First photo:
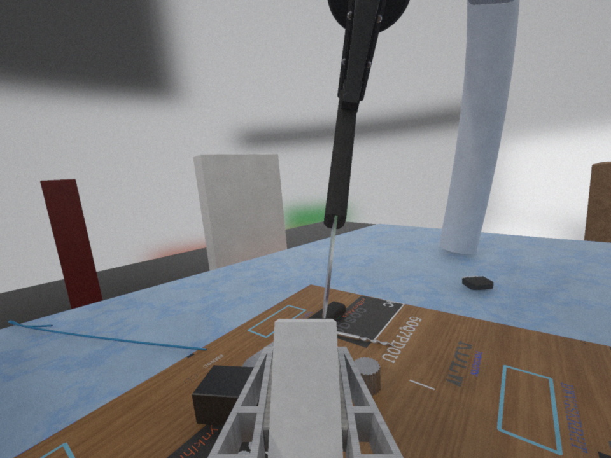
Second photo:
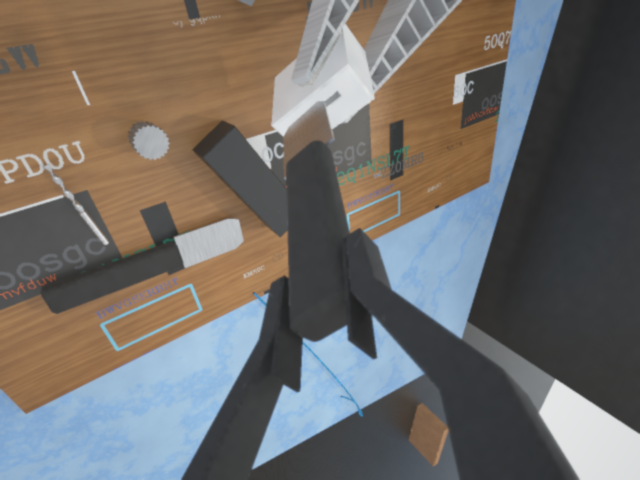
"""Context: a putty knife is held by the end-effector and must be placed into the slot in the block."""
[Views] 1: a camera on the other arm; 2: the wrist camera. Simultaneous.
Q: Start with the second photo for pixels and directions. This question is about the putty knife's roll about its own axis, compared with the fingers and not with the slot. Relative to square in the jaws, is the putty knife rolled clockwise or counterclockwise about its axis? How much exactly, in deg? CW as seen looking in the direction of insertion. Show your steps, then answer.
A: Across its tip, its midline runs from (289, 127) to (317, 101)
Square in the fingers, that would run from (289, 127) to (317, 101)
So it's rolled about 0°
=> 0°
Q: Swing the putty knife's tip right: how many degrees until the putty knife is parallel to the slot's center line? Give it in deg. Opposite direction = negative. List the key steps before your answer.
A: Tip at (303, 114)
50 mm back along its center line: (308, 158)
If it were straight, that would be at (303, 179)
The difference has a component of 5.6 px right
At about 2.26 px/mm, that's 5.6 / 2.26 = 2.5 mm
Its tail end leans asin(2.5 / 50) = 3° that way, so its tip points left
=> 3
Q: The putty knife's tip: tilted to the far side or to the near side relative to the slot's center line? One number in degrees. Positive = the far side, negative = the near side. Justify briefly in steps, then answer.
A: If it were straight, the putty knife would be seen about 33° from end-on
It's seen about 21° from end-on
Its tail end leans 33 - 21 = 12° to the near side, so its tip points to the far side
=> 12
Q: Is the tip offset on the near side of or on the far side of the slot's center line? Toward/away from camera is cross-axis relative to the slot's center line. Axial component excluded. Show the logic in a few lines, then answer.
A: The second photo: tip at (303, 114), slot at (317, 111)
The first photo: tip at (323, 318), slot at (311, 329)
Let g be the gap along the axis, d the offset away from the second photo's camera, and s the offset to the right in the second photo
s ≈ -7.8 mm
In the second photo it looks 1.3 mm out along the axis: 0.54 g + 0.84 d + 0.03 s = 1.3
In the first photo it looks 5.2 mm out along the axis: 0.99 g - 0.09 d + 0.11 s = 5.2
Solving: g = 5.9 mm, d = -2.0 mm
=> Near side
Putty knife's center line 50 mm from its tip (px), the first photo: (333, 226)
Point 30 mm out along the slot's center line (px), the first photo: (310, 270)
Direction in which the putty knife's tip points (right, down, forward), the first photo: [-0.14, 0.94, -0.30]
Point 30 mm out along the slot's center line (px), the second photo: (319, 146)
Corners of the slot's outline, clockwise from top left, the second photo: (294, 124), (337, 92), (341, 96), (299, 129)
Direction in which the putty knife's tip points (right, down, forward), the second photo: [-0.08, -0.66, 0.75]
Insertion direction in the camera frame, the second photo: [-0.04, -0.81, 0.59]
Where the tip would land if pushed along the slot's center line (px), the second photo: (303, 108)
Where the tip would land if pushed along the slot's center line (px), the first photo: (324, 330)
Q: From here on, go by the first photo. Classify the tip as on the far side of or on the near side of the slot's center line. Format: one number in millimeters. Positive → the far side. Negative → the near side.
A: 5.0
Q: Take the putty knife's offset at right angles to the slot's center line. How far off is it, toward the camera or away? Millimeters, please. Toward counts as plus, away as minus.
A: -5.0 mm
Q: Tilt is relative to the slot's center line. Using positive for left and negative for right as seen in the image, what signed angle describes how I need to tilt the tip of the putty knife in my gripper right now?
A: -8°
